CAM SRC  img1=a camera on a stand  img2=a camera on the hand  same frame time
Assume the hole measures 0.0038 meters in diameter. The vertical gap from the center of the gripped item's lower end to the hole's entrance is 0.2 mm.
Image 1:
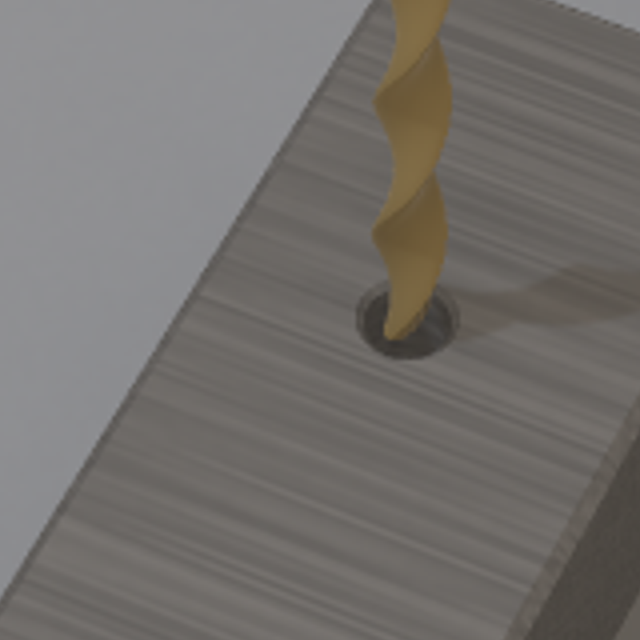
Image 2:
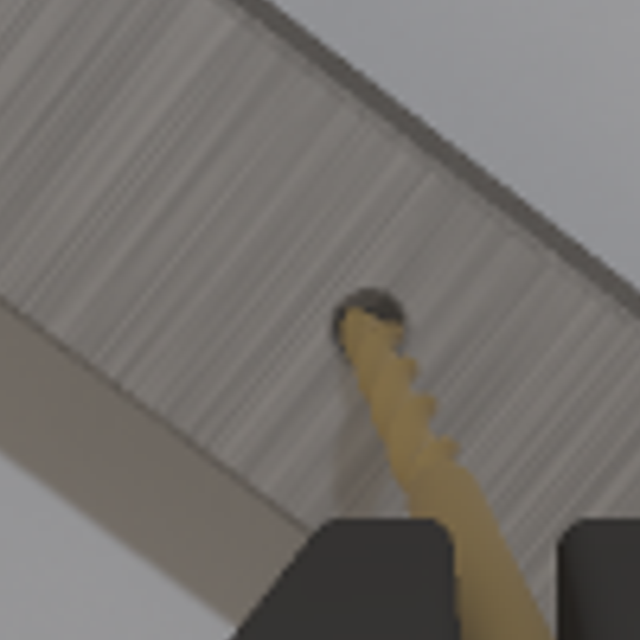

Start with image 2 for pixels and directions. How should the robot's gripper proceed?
Tilt the gripped item's back end 3° left, pivoting on its leading end. Then guide it straight in.
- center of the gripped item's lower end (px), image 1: [407, 315]
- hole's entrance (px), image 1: [407, 318]
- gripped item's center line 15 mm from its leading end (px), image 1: [412, 75]
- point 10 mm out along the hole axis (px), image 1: [412, 173]
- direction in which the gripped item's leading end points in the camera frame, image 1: [0.03, 0.57, 0.82]
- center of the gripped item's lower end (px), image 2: [369, 330]
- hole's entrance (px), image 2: [369, 329]
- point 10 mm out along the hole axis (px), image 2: [375, 370]
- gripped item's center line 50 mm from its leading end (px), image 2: [493, 614]
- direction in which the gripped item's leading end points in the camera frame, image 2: [-0.10, -0.21, 0.97]
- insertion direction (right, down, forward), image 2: [-0.04, -0.20, 0.98]
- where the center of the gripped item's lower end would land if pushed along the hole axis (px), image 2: [369, 329]
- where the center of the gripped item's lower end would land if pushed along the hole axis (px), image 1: [407, 318]

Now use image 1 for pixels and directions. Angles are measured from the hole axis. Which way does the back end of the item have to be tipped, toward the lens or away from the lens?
Toward the lens

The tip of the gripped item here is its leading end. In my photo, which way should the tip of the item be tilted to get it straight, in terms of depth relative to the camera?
Away from the camera
